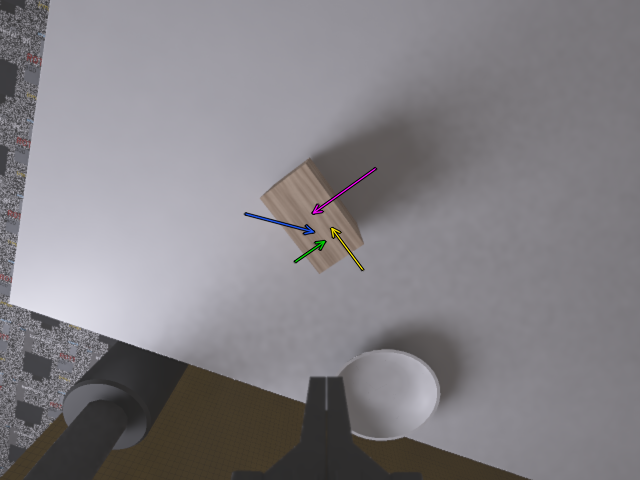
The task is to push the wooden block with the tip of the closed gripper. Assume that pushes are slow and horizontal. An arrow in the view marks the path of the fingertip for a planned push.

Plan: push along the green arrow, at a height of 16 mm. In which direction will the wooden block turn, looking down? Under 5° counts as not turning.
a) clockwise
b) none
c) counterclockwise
c
